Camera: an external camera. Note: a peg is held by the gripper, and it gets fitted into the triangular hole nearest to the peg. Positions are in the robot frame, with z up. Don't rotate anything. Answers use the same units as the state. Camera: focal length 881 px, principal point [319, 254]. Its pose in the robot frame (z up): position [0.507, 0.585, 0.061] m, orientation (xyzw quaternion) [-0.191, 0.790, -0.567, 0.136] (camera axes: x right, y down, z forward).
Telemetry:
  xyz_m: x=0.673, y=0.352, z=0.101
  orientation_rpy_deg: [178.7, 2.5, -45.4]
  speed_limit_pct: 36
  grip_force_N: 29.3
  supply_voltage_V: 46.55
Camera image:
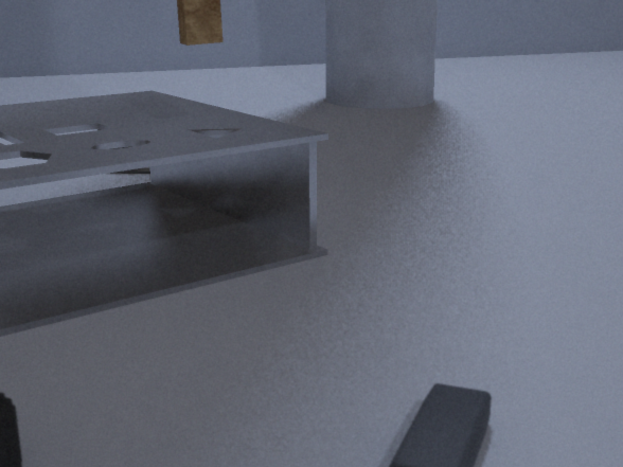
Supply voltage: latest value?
46.55 V

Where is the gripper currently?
x=0.673, y=0.352, z=0.101
